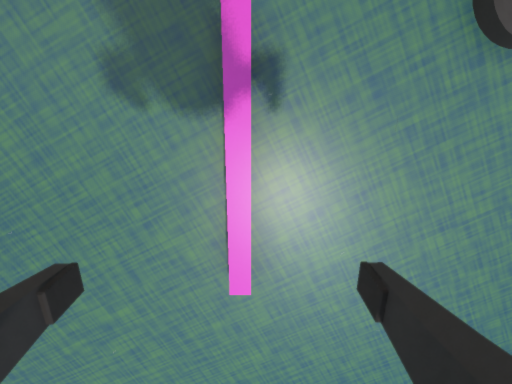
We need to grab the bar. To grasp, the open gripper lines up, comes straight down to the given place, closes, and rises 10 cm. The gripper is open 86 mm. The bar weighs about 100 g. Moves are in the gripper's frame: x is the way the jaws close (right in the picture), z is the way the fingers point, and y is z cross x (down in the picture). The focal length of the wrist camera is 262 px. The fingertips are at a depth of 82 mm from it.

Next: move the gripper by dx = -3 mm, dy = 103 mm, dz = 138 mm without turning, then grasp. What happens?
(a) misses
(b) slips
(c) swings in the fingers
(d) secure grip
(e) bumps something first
d

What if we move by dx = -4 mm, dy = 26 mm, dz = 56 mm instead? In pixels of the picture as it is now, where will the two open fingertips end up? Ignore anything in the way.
(147, 253) and (305, 252)

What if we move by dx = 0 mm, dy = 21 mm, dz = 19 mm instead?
(121, 293) and (333, 291)

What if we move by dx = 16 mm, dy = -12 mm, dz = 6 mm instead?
(137, 233) and (404, 233)

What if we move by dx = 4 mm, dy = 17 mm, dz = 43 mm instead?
(152, 251) and (328, 250)
